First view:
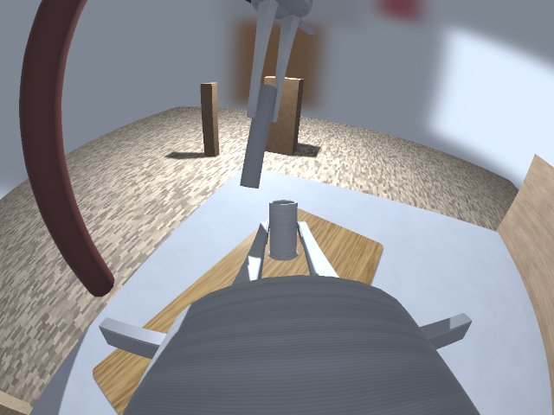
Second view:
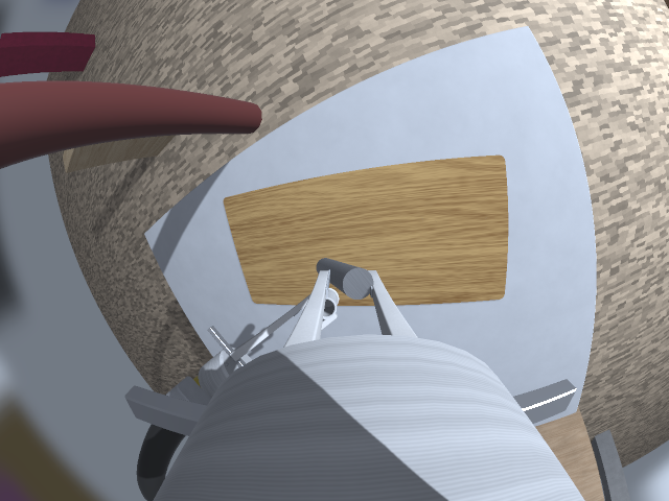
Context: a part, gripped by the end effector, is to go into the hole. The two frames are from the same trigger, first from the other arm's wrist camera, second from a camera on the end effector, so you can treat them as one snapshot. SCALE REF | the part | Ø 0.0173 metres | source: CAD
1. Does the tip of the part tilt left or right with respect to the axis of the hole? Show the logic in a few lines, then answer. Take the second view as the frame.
Tip at (325, 267)
50 mm back along its center line: (337, 273)
If it were straight, that would be at (321, 274)
The difference has a component of 16.7 px right
At about 1.4 px/mm, that's 16.7 / 1.4 = 11.9 mm
Its back end leans asin(11.9 / 50) = 14° that way, so its tip points left
Final answer: Left
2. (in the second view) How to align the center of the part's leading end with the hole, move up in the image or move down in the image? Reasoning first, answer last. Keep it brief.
Tip at (325, 267), hole at (325, 308)
Gap along the axis ≈ 9.1 mm
Pushed straight in, it lands at (326, 266)
Its miss has a component of 41.8 px up in the image
Scale that way ≈ 1.04 px/mm
Offset = 41.8 / 1.04 = 40.2 mm
Final answer: Down
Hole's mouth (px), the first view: (283, 201)
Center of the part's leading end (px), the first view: (249, 186)
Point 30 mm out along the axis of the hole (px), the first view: (283, 162)
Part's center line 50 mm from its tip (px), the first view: (258, 134)
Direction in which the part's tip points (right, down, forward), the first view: [-0.15, 0.99, 0.00]
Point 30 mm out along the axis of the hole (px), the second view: (322, 317)
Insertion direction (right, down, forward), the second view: [0.02, -0.02, 1.00]
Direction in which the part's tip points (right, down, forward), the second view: [-0.22, -0.02, 0.98]
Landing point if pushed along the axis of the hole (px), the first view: (249, 196)
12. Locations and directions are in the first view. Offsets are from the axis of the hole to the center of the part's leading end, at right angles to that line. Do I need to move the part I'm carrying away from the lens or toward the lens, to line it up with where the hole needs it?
I need to move it toward the lens.
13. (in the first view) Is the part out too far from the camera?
Yes
